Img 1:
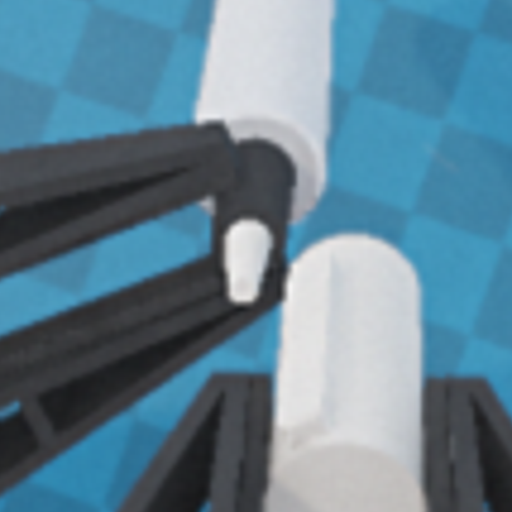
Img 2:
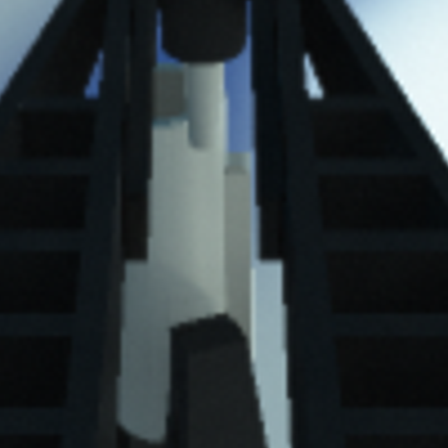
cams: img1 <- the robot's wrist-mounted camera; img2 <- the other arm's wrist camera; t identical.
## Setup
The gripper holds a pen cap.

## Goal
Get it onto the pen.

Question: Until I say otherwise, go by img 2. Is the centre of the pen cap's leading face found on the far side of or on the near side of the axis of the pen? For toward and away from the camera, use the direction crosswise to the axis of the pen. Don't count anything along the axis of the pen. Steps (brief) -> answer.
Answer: Img 2: leading end at (162, 93), pen at (203, 143)
Img 1: leading end at (352, 294), pen at (243, 290)
Let g be the gap along the axis, d the offset away from img 2's camera, and s the offset to the right in img 2
s ≈ -3.8 mm
In img 2 it looks -4.7 mm out along the axis: 0.85 g - 0.53 d - 0.01 s = -4.7
In img 1 it looks 9.9 mm across the axis (right is positive): 0.88 d - 0.47 s = 9.9
Solving: g = 0.2 mm, d = 9.2 mm
Answer: Far side
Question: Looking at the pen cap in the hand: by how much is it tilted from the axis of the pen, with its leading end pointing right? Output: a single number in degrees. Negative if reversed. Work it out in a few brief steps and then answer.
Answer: Leading end at (162, 93)
20 mm back along its center line: (167, 271)
If it were straight, that would be at (163, 270)
The difference has a component of 3.8 px right
At about 10.2 px/mm, that's 3.8 / 10.2 = 0.4 mm
Its back end leans asin(0.4 / 20) = 1° that way, so its leading end points left
Answer: -1
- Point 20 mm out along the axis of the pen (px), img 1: (230, 403)
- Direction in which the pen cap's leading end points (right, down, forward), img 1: [0.05, -0.43, 0.90]
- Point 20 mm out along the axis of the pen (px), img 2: (203, 327)
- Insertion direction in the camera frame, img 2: [0.00, -0.93, -0.37]
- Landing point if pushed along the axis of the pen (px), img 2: (162, 90)
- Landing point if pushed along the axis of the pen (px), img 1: (352, 293)
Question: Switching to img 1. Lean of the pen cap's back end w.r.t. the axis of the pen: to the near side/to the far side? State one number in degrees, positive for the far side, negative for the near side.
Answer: -1
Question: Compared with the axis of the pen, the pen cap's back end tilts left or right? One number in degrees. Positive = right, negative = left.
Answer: -1
